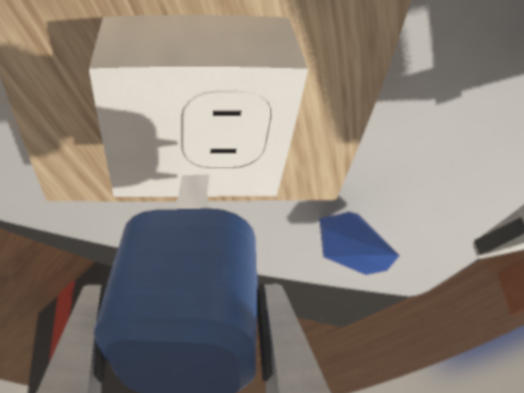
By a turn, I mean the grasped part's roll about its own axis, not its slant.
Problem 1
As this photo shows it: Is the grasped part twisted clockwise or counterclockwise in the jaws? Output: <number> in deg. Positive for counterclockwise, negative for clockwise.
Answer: 8.1
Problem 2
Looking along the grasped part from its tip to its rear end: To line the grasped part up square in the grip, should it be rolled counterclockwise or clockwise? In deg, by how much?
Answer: 8.1° counterclockwise
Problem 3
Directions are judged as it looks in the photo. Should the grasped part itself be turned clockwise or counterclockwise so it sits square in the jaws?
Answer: clockwise
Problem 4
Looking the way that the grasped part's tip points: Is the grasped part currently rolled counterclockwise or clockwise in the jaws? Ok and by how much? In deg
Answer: 8.1° counterclockwise
